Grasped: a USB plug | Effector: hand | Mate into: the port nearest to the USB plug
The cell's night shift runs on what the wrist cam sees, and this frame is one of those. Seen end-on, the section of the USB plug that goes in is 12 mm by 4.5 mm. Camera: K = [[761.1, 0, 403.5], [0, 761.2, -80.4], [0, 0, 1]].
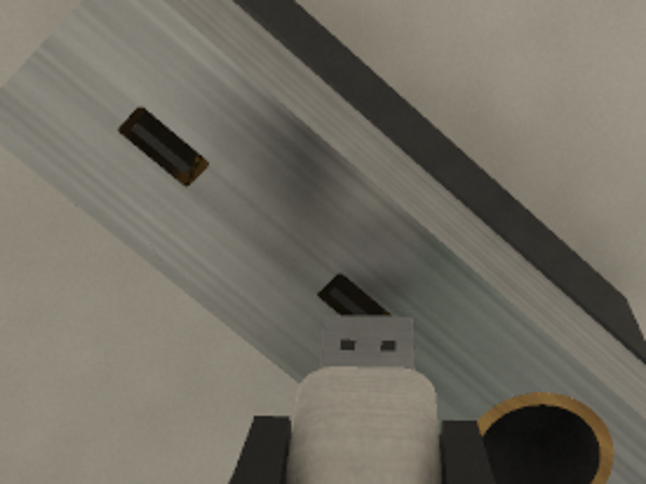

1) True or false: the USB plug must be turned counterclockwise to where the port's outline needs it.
False
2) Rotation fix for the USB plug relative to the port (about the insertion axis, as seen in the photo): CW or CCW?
CW
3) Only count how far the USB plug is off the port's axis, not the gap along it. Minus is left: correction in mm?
-1 mm
